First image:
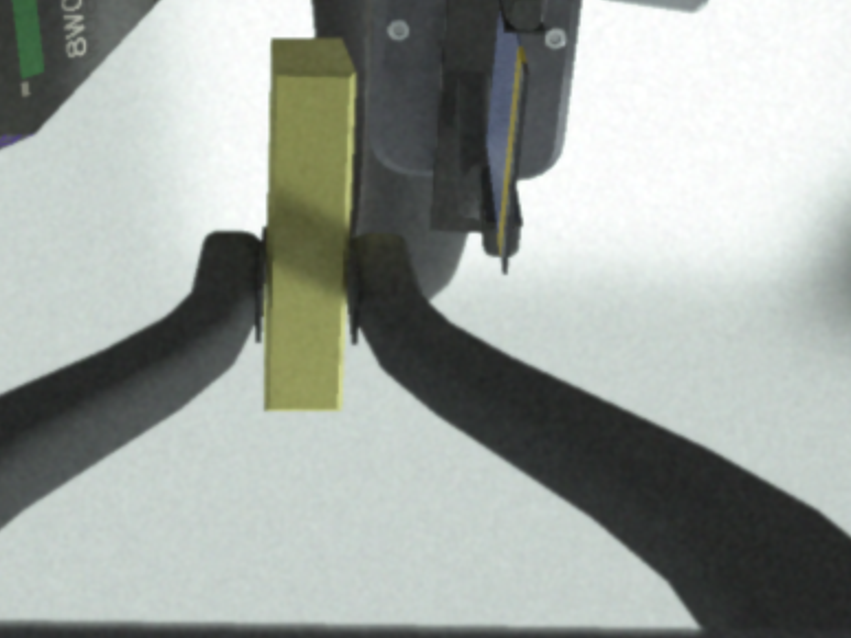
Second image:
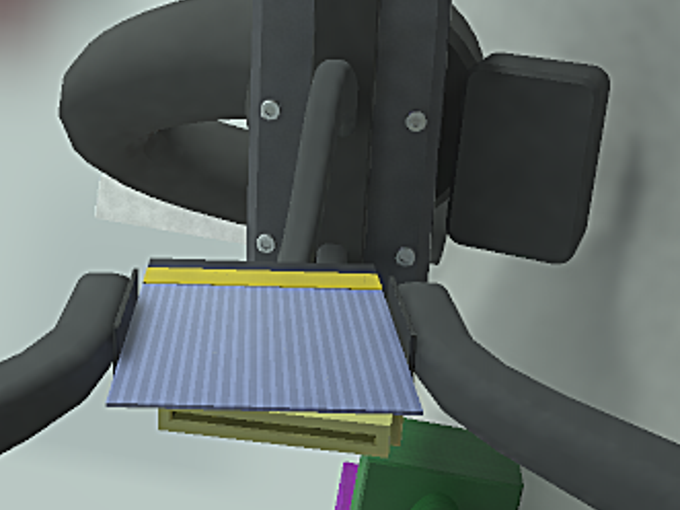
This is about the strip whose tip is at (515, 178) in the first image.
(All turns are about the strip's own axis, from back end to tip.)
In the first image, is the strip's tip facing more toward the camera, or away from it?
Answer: toward
